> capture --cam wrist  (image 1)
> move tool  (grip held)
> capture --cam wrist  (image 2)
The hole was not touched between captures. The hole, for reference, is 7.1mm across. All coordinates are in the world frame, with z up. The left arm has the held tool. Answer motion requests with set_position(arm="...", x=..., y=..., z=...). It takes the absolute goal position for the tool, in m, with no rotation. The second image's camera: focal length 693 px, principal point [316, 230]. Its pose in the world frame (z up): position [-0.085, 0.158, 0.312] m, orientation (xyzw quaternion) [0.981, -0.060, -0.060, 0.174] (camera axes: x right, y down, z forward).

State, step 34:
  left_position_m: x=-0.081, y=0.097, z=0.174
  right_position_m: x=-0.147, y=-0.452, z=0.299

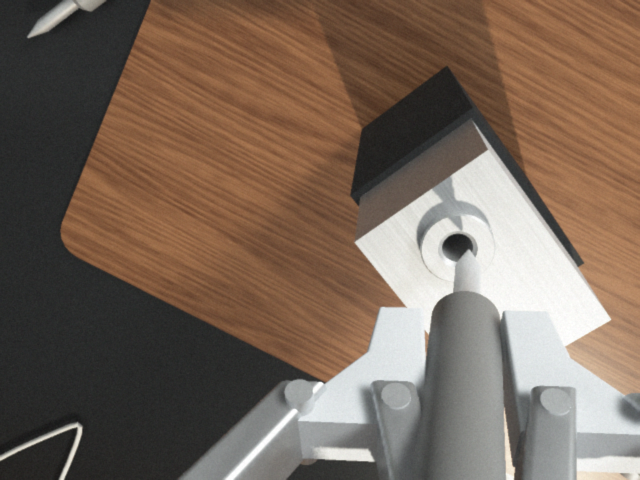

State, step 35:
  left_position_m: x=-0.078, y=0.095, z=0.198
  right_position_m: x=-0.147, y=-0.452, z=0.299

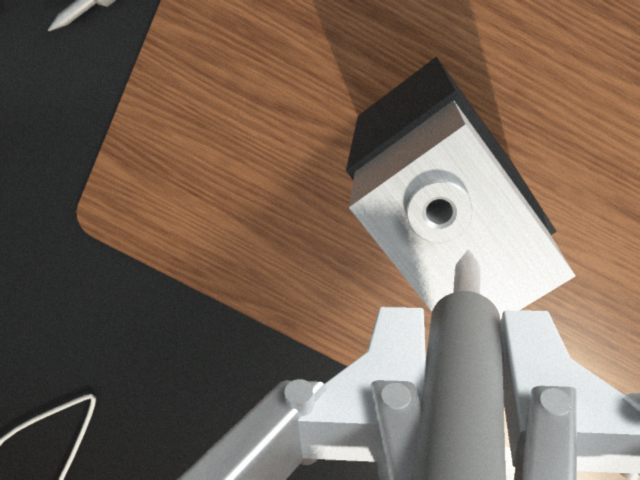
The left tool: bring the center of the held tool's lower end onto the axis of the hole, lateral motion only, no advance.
set_position(arm="left", x=-0.083, y=0.095, z=0.198)
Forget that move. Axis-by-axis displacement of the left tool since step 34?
x=0.003, y=-0.002, z=0.024
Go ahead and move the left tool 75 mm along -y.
set_position(arm="left", x=-0.078, y=0.020, z=0.198)
